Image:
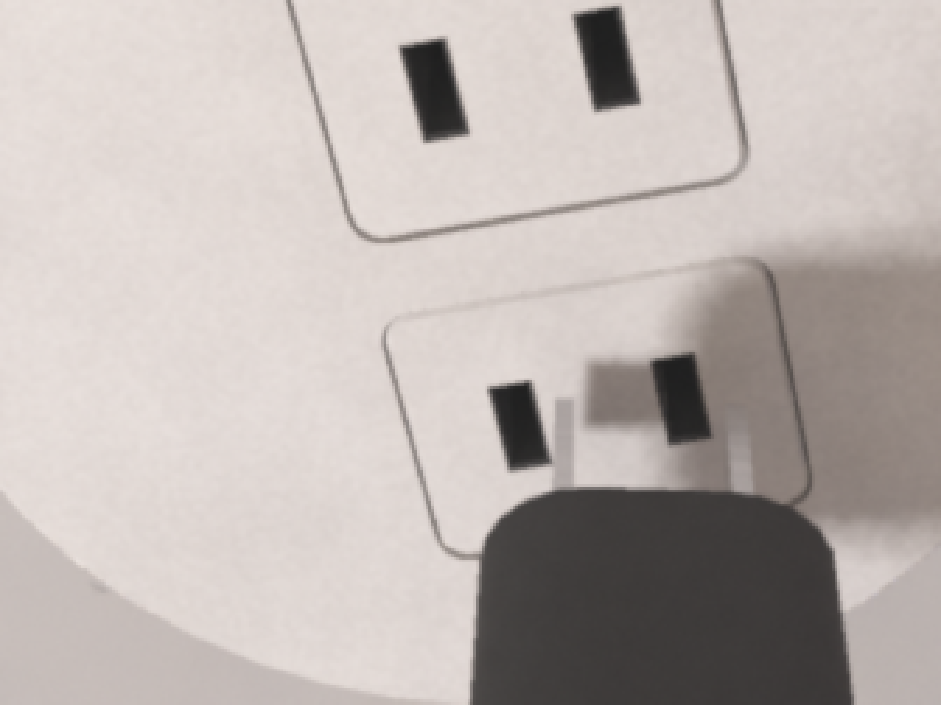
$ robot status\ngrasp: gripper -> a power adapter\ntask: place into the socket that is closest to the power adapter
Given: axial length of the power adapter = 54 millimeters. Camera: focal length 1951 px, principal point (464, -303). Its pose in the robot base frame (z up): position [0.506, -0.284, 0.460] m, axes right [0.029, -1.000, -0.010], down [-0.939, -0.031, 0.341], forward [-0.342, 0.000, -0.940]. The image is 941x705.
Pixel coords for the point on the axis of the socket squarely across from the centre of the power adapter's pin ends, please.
(603, 445)
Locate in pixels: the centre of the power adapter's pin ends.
(648, 428)
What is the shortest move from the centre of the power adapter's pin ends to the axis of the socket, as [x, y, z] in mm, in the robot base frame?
[-1.7, 3.4, 0.0]
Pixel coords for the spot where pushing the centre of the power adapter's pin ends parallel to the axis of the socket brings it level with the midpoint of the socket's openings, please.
(645, 396)
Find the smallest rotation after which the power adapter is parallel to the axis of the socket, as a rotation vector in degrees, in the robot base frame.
[3, 5, 0]
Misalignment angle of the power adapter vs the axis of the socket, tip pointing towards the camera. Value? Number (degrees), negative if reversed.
5
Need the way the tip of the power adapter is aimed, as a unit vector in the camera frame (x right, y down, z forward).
[0.06, -0.42, 0.90]
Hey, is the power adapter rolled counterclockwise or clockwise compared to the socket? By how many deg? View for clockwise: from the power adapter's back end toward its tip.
clockwise, 11 degrees
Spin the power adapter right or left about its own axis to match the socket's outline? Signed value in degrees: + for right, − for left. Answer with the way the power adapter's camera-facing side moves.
-11
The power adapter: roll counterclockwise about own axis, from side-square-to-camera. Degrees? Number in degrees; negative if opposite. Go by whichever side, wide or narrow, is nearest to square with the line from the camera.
-2
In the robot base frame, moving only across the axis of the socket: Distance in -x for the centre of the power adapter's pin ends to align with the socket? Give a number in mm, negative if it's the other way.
1.7
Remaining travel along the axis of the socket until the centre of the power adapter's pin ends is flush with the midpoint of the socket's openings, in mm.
3.5 mm
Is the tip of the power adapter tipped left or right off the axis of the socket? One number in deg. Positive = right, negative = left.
3
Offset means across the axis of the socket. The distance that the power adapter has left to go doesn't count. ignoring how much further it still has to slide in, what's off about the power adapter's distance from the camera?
it's too close
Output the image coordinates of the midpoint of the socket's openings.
(600, 413)
